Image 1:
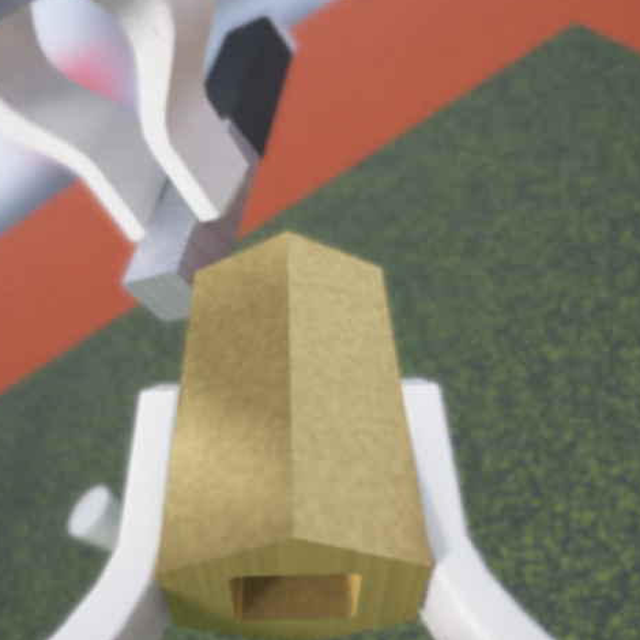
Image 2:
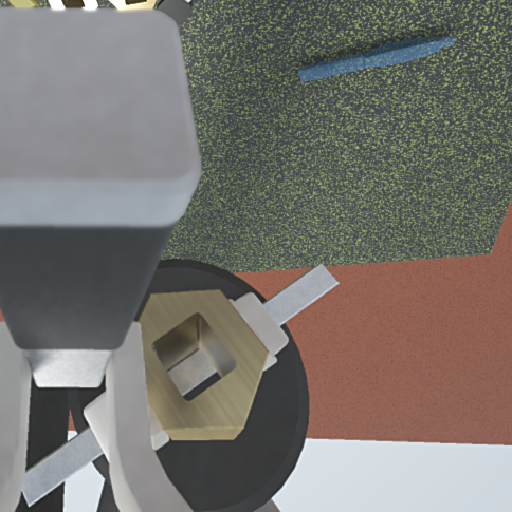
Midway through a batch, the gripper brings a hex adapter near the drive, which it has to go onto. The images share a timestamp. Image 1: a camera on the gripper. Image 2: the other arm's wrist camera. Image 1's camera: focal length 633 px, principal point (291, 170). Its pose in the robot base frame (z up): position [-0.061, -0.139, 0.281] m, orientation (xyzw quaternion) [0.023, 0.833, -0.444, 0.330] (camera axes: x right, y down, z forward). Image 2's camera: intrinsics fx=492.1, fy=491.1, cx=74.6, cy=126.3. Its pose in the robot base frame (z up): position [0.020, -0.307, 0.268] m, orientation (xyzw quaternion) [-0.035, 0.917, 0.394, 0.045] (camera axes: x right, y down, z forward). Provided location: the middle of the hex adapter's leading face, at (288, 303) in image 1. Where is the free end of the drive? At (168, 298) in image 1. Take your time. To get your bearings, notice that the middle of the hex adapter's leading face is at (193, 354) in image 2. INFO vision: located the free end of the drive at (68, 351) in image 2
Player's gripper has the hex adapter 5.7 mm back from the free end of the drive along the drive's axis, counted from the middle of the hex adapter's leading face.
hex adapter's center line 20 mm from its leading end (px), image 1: (291, 427)
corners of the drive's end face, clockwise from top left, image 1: (119, 284), (173, 270), (217, 311), (163, 322)
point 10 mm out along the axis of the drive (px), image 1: (150, 348)
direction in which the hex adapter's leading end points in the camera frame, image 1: [-0.02, -0.63, 0.78]
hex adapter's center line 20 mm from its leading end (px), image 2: (194, 370)
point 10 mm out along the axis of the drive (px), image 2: (68, 360)
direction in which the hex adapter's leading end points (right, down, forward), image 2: [-0.21, -0.56, -0.80]
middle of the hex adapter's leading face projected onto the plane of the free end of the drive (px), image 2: (199, 349)
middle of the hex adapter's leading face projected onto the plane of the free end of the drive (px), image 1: (295, 272)
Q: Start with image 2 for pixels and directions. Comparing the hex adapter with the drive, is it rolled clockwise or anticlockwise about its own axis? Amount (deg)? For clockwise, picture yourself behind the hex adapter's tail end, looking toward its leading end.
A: clockwise, 30 deg
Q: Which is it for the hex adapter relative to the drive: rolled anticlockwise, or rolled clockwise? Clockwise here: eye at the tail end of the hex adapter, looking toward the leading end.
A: clockwise
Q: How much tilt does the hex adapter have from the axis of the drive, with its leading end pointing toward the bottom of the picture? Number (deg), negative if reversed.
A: 0
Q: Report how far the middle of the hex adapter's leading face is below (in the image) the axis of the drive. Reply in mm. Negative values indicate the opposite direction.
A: -0.4
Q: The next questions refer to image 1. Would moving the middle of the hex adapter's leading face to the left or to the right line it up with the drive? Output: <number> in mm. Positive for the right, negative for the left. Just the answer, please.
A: -19.2
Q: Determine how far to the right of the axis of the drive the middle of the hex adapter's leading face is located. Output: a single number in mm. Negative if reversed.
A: 19.2
